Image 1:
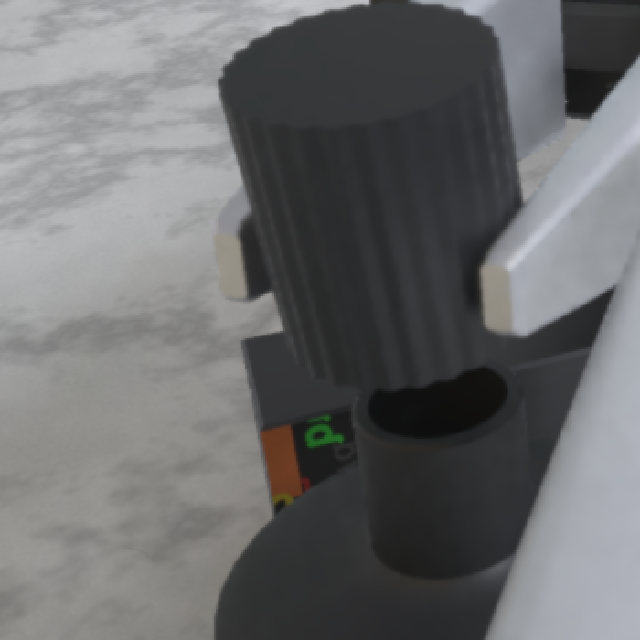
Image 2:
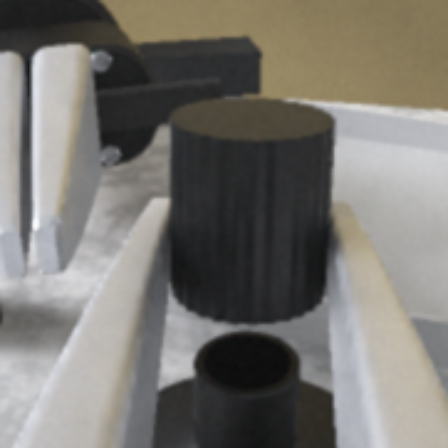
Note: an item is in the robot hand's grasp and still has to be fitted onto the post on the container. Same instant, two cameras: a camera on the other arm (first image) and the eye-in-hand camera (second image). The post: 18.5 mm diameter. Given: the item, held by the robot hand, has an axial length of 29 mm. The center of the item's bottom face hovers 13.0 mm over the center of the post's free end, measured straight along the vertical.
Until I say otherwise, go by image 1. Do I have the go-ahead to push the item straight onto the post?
Not yet. Tilt the item's rear end 3.7 degrees right and 6.5 degrees to the far side, pivoting on its lower end. Move the item 1.4 mm right and 2.8 mm to the far side. Then push it straight on.
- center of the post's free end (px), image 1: (438, 398)
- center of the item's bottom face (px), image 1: (413, 309)
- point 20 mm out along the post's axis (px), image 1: (418, 236)
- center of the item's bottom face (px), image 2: (248, 288)
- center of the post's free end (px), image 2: (247, 361)
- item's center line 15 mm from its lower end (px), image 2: (250, 204)
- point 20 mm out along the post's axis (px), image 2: (249, 262)
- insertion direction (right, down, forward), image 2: [-0.03, 0.87, 0.50]
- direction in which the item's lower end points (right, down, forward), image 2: [-0.03, 0.92, 0.38]
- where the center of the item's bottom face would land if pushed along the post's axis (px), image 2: (247, 350)
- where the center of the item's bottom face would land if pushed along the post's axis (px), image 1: (426, 413)
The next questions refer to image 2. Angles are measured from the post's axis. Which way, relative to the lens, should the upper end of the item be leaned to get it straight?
Toward the lens
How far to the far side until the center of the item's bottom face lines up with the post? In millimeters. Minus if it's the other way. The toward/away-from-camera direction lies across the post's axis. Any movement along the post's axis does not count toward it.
-3.1
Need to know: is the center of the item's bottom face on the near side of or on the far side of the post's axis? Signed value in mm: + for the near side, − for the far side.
-3.1
